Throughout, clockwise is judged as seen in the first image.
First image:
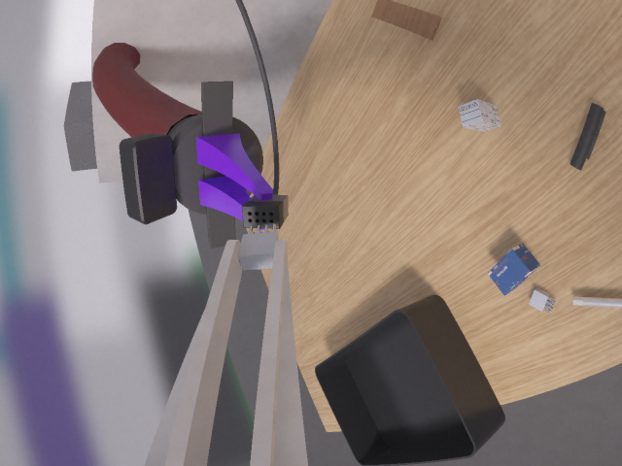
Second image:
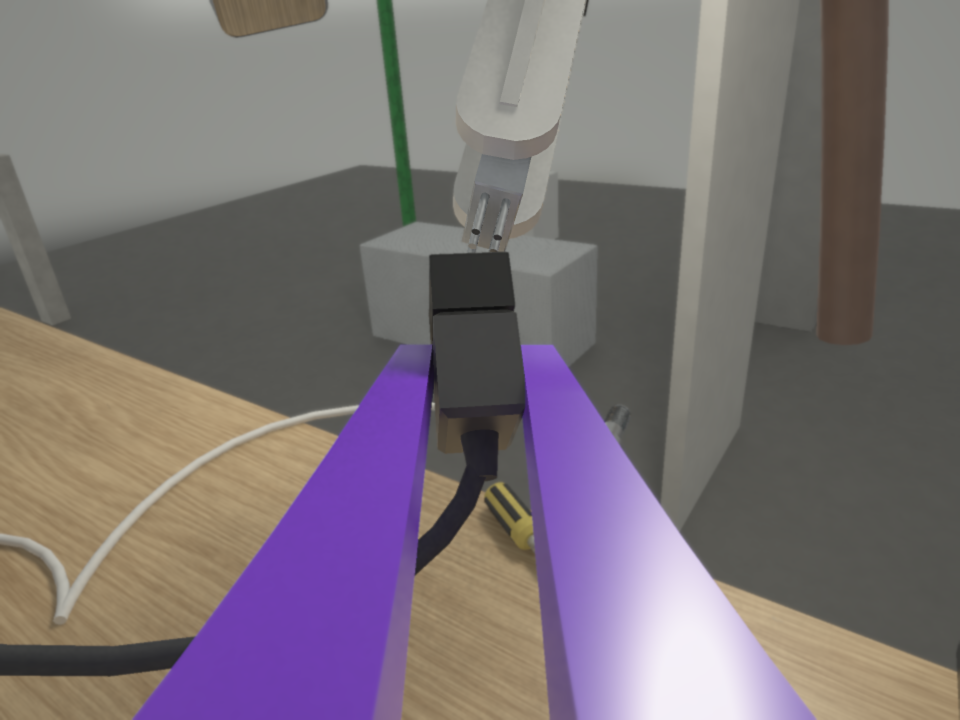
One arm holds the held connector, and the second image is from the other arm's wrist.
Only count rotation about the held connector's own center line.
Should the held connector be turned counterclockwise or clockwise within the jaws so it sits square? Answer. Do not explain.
clockwise

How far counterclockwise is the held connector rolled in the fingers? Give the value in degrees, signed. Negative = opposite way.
6
